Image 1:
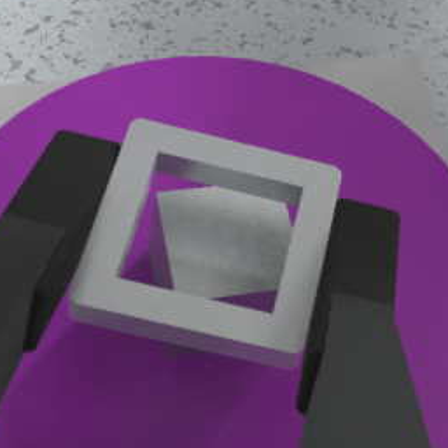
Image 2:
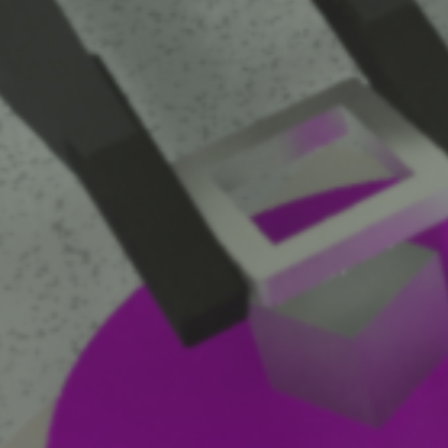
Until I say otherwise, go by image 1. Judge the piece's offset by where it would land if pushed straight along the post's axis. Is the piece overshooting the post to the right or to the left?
left
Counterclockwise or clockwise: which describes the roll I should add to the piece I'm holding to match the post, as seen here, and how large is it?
Counterclockwise, 24°.
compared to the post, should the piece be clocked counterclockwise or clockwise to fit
counterclockwise
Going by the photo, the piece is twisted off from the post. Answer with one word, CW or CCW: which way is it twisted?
CW
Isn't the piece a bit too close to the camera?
Yes
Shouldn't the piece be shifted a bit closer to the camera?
No
